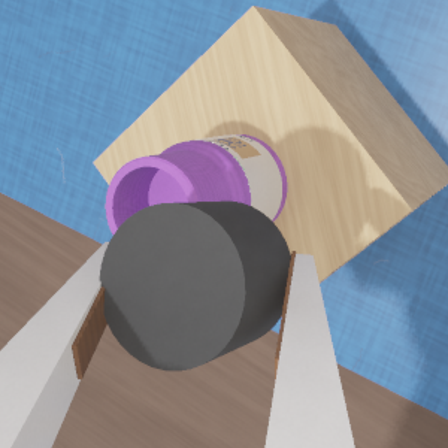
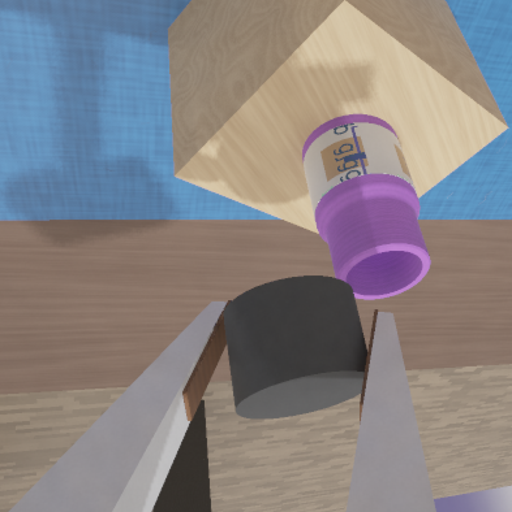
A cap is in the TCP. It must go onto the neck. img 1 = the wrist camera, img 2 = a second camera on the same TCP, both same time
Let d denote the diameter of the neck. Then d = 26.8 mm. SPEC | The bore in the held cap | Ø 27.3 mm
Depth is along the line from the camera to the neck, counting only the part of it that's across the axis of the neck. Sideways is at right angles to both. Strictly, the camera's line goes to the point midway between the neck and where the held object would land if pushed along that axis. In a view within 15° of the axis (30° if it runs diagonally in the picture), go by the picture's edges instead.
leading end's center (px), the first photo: [227, 272]
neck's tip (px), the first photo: [150, 211]
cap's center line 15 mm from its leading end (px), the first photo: [192, 281]
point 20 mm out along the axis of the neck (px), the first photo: [97, 226]
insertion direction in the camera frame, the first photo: [0.31, -0.10, 0.94]
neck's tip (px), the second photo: [384, 274]
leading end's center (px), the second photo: [290, 304]
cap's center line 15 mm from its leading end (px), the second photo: [300, 361]
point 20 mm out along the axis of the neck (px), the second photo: [402, 337]
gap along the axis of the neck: 9 mm
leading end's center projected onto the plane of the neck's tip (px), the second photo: [285, 275]
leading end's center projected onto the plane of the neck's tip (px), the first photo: [245, 263]

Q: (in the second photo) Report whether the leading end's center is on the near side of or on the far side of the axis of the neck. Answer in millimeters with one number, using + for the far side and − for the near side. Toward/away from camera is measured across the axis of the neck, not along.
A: -10

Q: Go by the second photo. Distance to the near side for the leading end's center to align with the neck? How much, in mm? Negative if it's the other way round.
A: -10

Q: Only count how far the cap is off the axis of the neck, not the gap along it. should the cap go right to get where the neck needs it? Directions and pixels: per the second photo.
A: yes

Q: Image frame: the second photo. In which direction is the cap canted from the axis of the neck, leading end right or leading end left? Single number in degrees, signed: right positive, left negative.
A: -0.2

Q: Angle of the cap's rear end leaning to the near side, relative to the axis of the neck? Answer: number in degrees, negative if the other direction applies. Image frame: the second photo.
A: -8.1

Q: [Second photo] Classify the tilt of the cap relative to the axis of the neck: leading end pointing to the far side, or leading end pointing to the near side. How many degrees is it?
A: 8.1 degrees to the near side

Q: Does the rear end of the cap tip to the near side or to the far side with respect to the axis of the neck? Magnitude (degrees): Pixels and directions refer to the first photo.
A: 3.1 degrees to the near side

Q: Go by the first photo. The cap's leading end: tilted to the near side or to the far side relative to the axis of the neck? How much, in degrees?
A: 3.1 degrees to the far side

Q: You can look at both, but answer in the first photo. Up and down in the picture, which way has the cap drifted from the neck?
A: Down

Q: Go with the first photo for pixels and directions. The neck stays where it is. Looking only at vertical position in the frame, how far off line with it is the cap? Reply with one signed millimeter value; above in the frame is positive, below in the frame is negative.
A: -20 mm
